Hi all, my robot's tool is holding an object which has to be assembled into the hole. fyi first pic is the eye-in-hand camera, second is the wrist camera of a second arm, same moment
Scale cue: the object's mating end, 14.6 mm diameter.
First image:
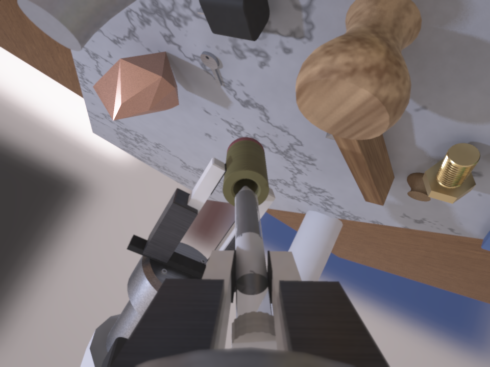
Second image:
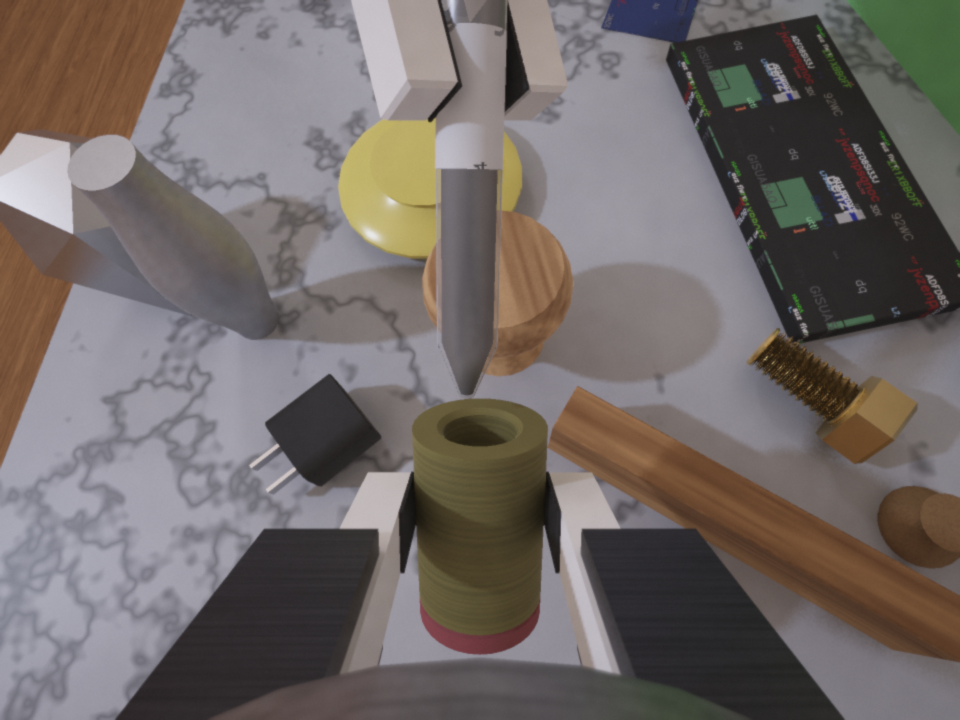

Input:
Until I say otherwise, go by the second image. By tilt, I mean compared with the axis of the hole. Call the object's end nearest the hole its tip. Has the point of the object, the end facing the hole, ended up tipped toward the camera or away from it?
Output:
Toward the camera

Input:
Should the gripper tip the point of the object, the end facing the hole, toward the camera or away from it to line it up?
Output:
Away from it

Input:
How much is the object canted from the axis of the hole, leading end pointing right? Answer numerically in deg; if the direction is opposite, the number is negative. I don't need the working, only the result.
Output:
-1

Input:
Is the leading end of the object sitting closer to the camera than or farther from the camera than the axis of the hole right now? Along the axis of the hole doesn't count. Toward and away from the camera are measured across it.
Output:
farther

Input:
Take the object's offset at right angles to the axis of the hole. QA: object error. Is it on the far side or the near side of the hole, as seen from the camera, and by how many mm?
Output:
Far side, 4.7 mm
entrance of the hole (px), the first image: (245,190)
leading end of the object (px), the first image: (245,188)
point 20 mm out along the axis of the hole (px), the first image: (245,207)
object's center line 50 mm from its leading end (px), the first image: (248,238)
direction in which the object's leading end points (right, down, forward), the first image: [-0.03, -0.52, 0.85]
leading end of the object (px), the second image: (466,396)
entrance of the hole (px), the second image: (479,425)
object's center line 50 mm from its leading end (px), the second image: (469,185)
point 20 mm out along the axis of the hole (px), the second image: (479,347)
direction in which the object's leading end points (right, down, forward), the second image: [-0.02, 0.95, 0.30]
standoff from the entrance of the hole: 5.8 mm
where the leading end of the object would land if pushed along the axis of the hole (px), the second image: (466,417)
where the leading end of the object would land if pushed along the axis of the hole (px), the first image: (245,183)
